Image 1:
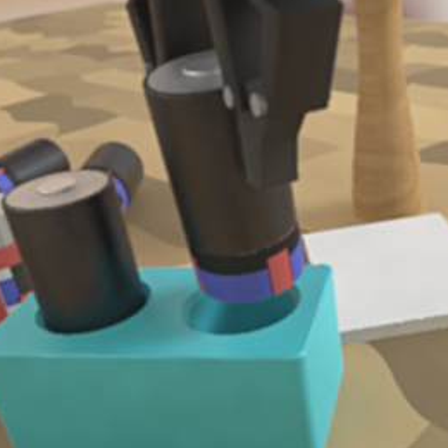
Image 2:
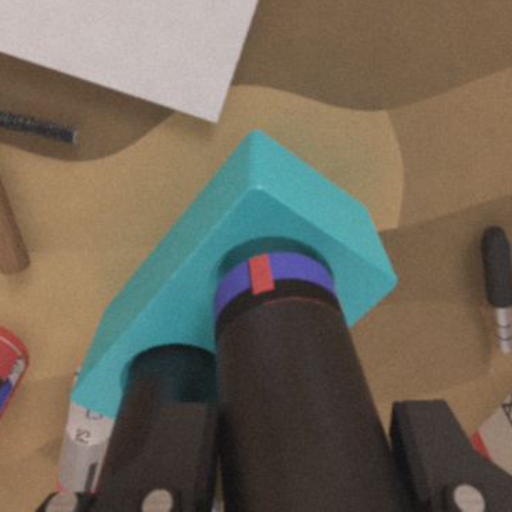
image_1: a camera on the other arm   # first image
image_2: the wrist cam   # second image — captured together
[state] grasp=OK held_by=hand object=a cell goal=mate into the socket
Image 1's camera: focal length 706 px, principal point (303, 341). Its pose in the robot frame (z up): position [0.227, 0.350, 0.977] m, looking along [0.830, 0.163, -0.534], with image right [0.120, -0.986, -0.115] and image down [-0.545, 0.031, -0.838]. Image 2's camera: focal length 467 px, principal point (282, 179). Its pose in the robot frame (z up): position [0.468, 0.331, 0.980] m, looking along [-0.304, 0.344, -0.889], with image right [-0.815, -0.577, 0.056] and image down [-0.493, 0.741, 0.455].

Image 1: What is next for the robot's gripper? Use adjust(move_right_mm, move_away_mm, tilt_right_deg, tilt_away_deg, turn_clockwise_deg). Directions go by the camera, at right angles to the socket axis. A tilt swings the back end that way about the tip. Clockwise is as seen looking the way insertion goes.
adjust(-4.8, -1.3, 2, 7, 0)
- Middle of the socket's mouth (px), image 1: (240, 302)
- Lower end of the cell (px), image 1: (251, 270)
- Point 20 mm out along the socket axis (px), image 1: (229, 243)
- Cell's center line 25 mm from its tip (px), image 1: (234, 197)
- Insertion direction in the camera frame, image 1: [0.11, 0.84, 0.53]
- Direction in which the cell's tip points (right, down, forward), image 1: [0.14, 0.76, 0.64]
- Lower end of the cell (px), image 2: (274, 298)
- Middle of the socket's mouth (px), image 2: (271, 289)
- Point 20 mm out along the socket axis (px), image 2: (274, 340)
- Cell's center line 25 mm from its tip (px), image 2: (289, 378)
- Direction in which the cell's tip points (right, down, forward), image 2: [-0.16, -0.52, 0.84]
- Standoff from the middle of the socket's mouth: 10 mm
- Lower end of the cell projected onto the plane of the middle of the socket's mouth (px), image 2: (272, 275)
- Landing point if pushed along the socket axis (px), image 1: (255, 297)
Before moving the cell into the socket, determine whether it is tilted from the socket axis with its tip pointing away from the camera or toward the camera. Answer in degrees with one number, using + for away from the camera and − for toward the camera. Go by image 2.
-5
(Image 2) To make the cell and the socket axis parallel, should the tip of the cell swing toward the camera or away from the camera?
Away
